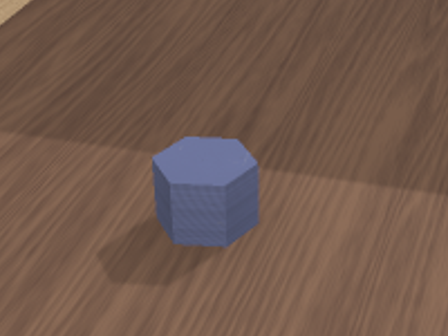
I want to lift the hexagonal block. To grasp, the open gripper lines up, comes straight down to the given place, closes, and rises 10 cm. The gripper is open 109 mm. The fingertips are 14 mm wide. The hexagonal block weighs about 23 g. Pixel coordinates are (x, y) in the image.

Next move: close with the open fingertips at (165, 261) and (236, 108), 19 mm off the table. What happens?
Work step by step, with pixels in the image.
Way in: clear.
The fingers overlap it by 7 mm from their tips.
Width at the pads: 34 mm
Once gripped, the pads press on it head-on.
Weight: about 23 g
Center of mass: (206, 190), 0 mm horizontally from the middle of where it's gripped
The pads can hold that.
Answer: It's held firmly, and lifts cleanly.
